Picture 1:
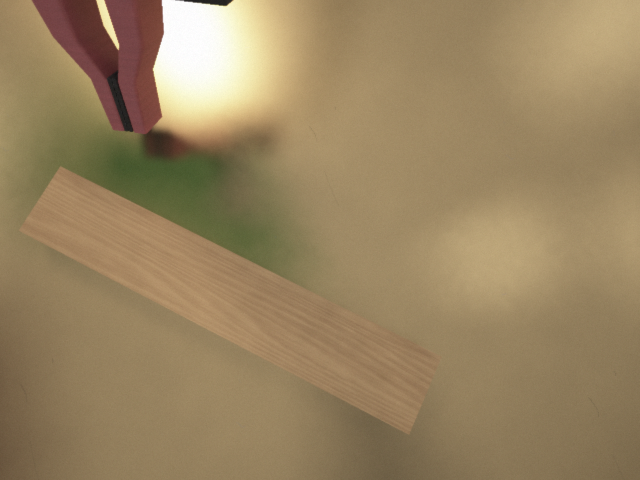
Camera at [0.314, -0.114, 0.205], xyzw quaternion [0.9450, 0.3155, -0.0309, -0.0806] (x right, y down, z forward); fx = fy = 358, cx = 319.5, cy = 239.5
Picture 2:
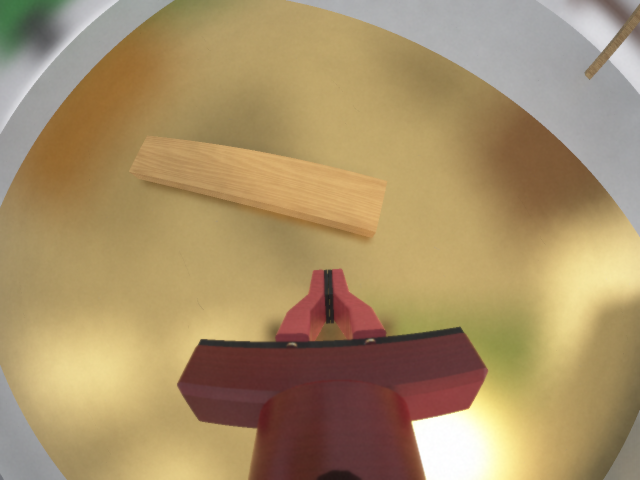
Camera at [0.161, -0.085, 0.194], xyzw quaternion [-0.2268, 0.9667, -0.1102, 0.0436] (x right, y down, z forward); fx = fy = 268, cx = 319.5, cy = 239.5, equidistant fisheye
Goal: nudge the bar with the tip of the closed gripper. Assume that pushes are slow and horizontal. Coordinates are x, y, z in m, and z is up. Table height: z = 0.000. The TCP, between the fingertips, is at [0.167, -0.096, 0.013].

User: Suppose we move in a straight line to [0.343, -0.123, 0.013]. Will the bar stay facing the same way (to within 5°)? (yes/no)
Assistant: no
